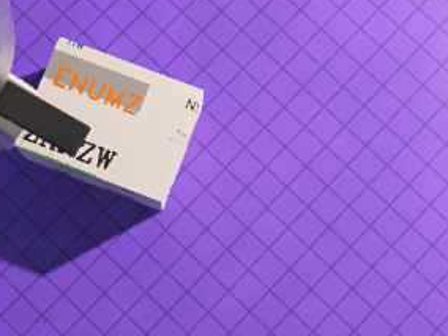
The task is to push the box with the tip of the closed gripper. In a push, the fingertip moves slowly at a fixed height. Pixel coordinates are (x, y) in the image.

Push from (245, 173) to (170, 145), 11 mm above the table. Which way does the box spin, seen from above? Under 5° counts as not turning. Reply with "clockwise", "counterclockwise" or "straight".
straight
